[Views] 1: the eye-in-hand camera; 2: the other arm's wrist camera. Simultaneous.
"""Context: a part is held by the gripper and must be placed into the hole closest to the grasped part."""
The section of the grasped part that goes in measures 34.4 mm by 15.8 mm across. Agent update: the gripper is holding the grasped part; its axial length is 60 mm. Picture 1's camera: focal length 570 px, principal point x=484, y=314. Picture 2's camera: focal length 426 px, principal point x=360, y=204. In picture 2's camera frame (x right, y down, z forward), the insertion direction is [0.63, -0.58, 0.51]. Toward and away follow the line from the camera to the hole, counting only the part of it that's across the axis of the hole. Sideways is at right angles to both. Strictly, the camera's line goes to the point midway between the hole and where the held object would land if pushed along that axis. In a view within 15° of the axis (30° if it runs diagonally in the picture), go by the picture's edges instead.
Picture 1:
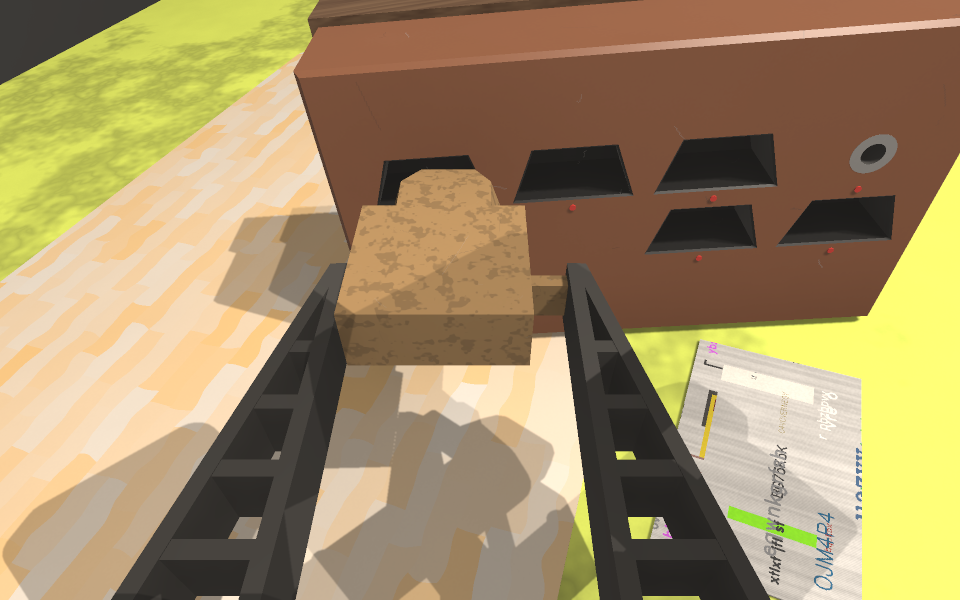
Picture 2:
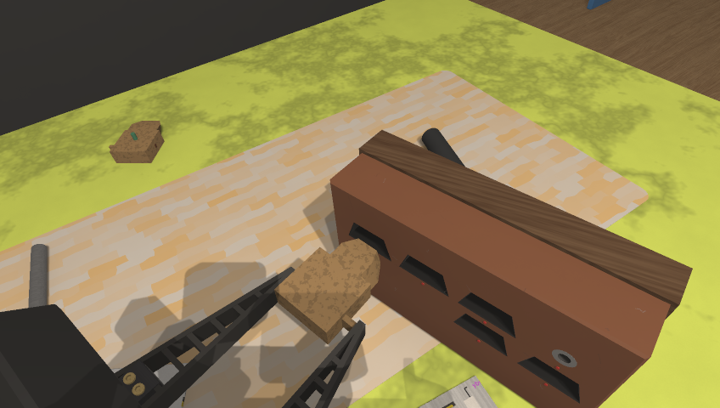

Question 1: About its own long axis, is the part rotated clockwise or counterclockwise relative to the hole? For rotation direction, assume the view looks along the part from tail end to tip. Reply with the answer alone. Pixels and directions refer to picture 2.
Clockwise

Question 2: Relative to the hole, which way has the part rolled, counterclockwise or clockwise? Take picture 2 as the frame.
Clockwise

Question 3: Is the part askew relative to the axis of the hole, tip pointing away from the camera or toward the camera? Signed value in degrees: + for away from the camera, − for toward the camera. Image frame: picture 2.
0

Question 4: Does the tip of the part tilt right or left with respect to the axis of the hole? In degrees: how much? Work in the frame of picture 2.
0°

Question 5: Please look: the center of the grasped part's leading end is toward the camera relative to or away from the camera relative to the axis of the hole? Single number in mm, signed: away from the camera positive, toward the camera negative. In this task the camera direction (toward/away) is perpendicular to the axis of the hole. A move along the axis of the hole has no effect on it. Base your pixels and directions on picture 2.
-8

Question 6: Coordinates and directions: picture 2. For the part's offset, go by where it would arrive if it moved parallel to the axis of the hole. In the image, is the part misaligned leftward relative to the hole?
No

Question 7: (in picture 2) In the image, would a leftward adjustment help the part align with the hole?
Yes
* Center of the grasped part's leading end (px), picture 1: x=449, y=184
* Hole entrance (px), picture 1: x=430, y=184
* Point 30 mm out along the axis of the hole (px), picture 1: x=422, y=246
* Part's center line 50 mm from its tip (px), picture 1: x=439, y=308
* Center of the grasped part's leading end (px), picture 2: x=367, y=249
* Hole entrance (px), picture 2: x=368, y=239
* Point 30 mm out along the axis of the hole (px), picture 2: x=339, y=269
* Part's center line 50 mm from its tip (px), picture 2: x=312, y=304
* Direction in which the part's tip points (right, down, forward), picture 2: [0.63, -0.58, 0.51]
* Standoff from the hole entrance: 10 mm
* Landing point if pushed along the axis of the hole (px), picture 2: x=376, y=239
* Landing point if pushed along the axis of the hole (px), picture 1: x=450, y=166

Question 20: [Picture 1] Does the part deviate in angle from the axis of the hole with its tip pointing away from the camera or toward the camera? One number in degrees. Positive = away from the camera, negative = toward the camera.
0
